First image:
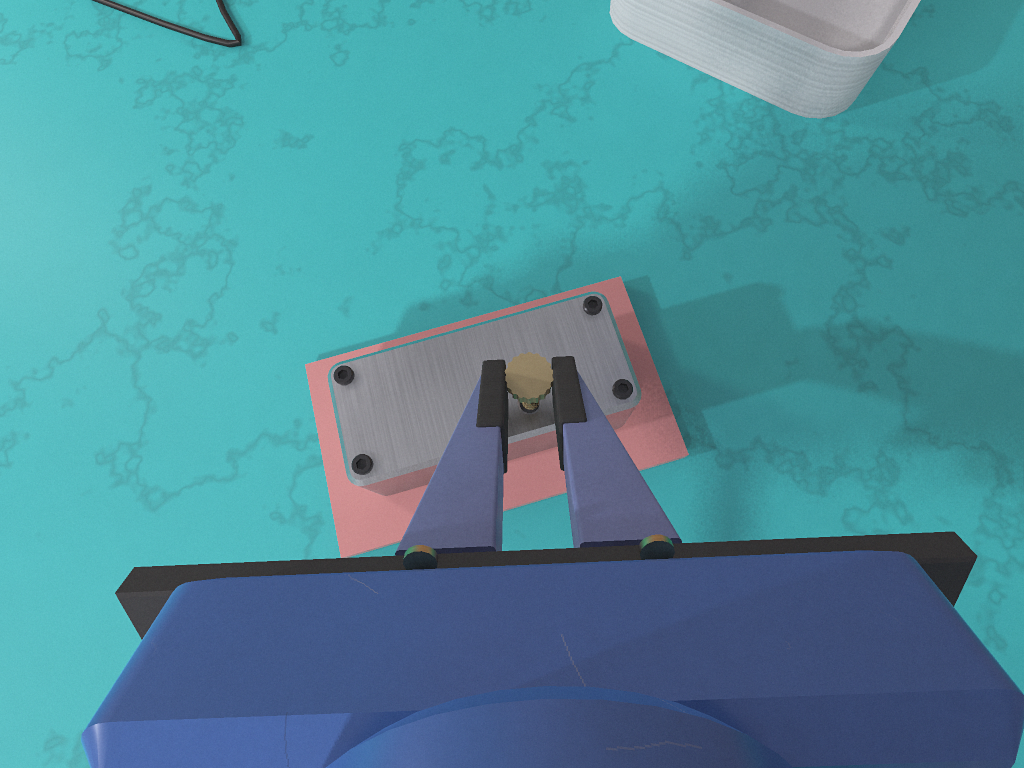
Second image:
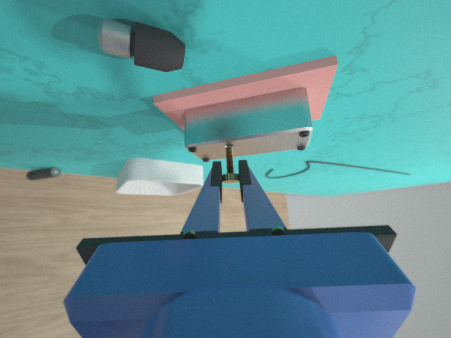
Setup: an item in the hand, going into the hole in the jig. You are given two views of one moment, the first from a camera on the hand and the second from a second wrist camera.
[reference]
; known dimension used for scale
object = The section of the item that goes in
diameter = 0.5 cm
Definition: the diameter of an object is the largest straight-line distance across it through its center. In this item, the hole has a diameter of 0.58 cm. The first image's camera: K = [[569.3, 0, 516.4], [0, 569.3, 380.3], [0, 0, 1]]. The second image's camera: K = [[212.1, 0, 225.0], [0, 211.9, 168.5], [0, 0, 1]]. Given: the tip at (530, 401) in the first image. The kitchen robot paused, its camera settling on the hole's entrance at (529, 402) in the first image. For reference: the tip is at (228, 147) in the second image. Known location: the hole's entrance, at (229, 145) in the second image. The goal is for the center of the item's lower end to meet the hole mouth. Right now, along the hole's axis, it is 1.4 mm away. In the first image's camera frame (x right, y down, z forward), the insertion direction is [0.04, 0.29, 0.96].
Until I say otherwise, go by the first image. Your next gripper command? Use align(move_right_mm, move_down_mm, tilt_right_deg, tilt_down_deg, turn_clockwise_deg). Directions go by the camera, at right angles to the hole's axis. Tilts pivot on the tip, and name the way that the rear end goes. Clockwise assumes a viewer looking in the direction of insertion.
align(-0.4, 0.0, 0, 0, 0)
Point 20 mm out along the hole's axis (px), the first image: (528, 382)
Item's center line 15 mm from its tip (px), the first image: (529, 386)
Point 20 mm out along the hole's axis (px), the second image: (230, 173)
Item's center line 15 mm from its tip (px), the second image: (230, 168)
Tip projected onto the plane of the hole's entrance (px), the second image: (228, 145)
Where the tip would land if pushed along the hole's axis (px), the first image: (530, 402)
